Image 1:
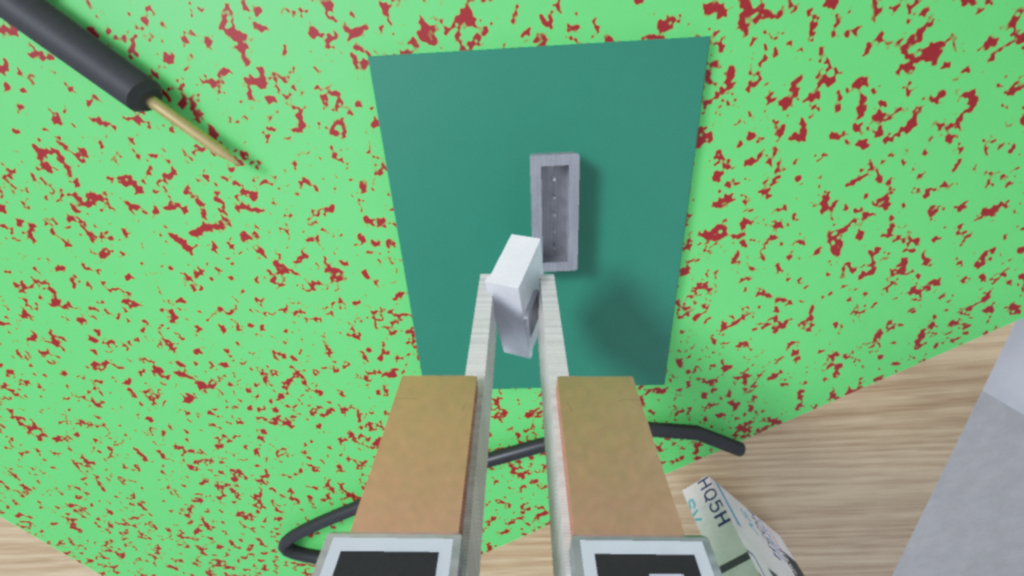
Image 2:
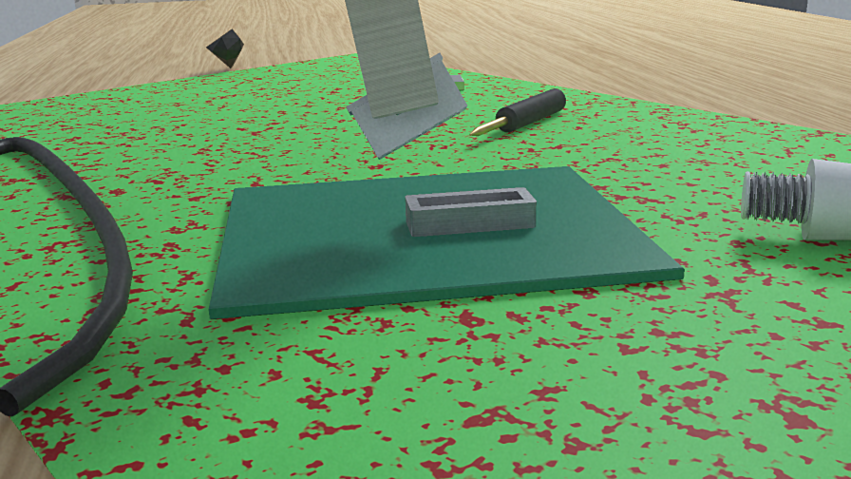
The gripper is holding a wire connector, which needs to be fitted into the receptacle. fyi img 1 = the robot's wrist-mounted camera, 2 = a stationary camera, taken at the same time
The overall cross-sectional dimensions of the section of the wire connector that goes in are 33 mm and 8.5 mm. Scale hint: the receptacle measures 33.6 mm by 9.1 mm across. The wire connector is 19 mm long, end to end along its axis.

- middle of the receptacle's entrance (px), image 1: (555,216)
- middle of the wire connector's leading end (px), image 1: (531,275)
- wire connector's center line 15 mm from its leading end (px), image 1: (515,312)
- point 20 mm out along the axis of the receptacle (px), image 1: (560,231)
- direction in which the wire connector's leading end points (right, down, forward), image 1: [0.34, -0.74, 0.57]
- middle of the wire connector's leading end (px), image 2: (423,133)
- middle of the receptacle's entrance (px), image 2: (469,198)
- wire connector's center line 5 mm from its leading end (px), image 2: (415,120)
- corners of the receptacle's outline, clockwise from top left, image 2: (416,198), (517,191), (524,199), (420,206)
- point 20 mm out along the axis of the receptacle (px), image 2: (469,138)
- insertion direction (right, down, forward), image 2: [0.02, 0.93, 0.35]
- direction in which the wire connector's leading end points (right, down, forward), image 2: [0.50, 0.86, 0.03]
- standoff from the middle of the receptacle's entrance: 20.2 mm
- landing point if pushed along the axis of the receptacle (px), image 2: (424,193)
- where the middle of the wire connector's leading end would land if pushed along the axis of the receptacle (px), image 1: (530,254)
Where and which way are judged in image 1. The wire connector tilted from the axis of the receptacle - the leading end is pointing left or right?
right
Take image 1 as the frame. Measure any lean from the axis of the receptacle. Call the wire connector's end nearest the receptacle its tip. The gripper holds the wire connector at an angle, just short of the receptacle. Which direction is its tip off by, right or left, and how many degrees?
Right, 24 degrees
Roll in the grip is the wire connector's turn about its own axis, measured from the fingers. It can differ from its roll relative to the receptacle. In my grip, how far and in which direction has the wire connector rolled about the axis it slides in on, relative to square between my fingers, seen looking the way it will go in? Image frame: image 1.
7° counterclockwise
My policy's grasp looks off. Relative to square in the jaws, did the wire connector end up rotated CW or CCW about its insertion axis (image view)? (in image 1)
CCW
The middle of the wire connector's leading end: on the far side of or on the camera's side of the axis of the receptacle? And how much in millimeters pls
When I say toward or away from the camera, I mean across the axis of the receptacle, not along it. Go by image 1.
far side, 11.9 mm
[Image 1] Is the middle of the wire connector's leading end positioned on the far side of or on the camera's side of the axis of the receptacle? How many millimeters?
far side, 11.9 mm
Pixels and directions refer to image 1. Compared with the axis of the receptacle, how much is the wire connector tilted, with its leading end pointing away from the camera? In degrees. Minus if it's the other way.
-24
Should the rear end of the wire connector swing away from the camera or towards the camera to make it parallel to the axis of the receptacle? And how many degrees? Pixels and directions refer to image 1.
towards, 24°
